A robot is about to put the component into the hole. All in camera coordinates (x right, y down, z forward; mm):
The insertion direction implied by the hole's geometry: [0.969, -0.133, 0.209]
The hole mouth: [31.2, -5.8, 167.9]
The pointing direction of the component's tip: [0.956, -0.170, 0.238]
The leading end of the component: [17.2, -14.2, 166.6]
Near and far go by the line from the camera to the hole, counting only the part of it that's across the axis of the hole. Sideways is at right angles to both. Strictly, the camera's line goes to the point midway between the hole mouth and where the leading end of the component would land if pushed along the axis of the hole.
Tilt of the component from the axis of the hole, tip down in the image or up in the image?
Up
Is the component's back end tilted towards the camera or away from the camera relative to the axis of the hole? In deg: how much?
2° towards
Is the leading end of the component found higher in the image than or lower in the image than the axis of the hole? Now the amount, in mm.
10 mm higher
